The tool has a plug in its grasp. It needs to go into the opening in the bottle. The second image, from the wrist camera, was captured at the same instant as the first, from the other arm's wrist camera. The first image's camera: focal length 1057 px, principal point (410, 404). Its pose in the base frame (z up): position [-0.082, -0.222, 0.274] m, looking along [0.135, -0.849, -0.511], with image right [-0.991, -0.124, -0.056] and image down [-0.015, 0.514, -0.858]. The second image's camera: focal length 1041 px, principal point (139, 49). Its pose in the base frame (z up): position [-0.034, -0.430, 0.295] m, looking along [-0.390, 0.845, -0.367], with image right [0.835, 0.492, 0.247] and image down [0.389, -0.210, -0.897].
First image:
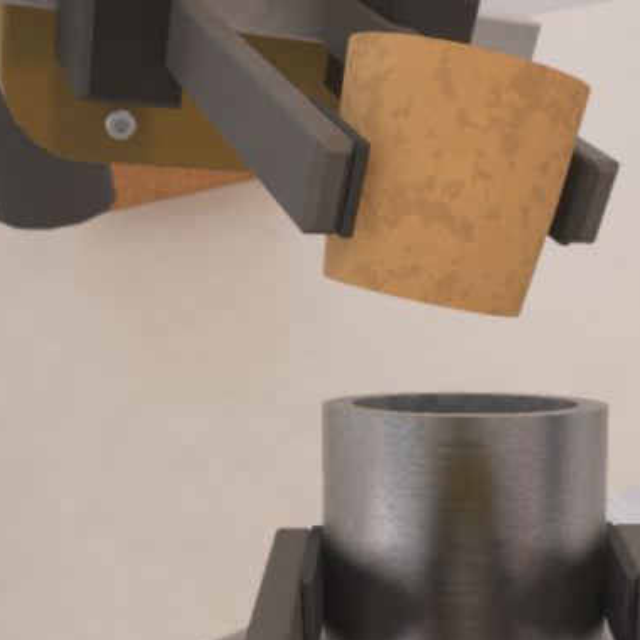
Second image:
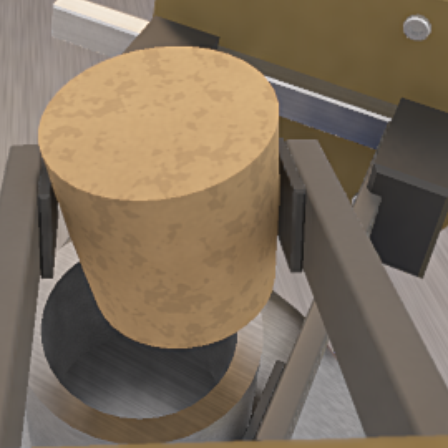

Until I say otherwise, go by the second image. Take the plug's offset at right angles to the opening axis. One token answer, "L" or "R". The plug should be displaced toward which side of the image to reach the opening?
L
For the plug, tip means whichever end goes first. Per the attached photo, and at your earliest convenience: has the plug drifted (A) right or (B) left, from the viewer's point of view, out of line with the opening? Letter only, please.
A
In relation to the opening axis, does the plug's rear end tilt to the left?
yes
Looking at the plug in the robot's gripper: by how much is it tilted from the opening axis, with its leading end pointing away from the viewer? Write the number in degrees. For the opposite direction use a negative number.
-9
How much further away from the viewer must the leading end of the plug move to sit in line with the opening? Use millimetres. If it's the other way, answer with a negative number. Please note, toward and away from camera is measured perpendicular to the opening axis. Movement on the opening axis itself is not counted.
0.1
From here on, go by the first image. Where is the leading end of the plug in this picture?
(421, 294)
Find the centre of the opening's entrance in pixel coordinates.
(464, 402)
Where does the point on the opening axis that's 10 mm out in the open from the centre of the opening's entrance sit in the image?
(465, 313)
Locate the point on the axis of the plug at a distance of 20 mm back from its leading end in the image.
(460, 110)
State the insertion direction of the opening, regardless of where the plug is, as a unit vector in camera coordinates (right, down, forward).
[0.00, 1.00, 0.09]
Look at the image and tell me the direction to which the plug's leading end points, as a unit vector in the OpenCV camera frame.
[-0.21, 0.96, 0.17]
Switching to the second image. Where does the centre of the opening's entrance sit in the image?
(139, 324)
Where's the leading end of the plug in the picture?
(183, 274)
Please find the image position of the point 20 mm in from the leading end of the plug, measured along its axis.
(162, 149)
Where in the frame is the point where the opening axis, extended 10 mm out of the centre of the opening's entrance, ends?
(139, 281)
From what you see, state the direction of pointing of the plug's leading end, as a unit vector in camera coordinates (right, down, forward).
[0.14, 0.81, 0.57]
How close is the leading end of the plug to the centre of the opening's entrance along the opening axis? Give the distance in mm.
12.1 mm
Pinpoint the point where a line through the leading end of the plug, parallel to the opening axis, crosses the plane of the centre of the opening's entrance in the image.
(180, 327)
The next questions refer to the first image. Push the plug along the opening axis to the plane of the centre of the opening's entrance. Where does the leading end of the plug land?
(420, 404)
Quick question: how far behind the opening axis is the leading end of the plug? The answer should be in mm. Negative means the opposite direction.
-2.1
